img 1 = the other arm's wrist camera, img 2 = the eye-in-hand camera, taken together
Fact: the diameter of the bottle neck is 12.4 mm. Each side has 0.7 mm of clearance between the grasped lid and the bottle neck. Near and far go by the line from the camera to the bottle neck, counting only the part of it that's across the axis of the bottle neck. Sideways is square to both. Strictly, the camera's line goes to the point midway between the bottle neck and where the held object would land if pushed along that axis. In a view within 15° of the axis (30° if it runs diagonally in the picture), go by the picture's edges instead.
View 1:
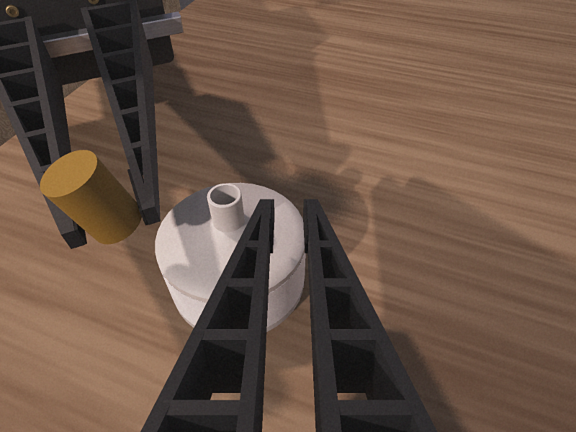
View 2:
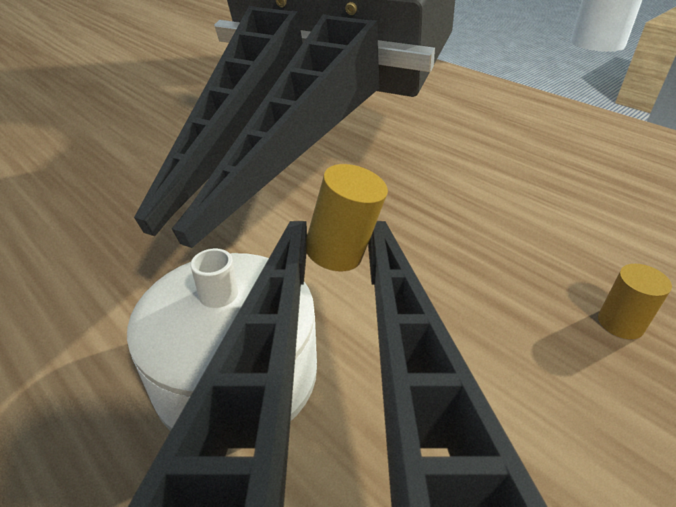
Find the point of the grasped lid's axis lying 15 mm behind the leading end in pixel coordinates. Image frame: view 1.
(90, 194)

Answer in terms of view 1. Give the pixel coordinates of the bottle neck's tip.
(224, 194)

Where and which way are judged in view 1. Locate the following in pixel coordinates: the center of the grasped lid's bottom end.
(118, 222)

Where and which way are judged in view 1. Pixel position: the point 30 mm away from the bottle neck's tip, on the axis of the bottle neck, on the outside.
(212, 125)

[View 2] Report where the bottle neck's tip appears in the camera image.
(211, 261)

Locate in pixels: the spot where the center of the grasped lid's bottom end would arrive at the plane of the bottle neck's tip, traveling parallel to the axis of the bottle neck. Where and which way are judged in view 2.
(333, 259)

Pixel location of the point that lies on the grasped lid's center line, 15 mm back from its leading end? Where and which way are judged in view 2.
(346, 211)

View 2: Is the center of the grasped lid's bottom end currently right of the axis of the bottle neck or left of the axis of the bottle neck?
right

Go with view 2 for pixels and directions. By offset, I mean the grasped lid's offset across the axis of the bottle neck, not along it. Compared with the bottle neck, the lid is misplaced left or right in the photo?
Right

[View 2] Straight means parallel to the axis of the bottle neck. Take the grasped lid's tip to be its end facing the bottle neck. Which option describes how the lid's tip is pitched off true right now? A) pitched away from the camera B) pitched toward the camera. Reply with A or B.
A

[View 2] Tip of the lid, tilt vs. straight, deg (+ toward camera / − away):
-3°

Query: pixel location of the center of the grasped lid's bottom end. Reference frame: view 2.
(333, 251)

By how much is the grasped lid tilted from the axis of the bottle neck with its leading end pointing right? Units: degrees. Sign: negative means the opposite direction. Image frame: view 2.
-14

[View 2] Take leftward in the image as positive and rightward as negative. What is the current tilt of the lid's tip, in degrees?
14°

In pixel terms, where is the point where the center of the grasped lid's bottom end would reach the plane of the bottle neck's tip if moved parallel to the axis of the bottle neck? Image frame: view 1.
(121, 228)

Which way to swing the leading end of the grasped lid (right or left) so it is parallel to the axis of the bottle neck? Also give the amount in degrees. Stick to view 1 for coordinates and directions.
14° left

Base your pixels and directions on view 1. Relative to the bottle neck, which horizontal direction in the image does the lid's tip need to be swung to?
Left
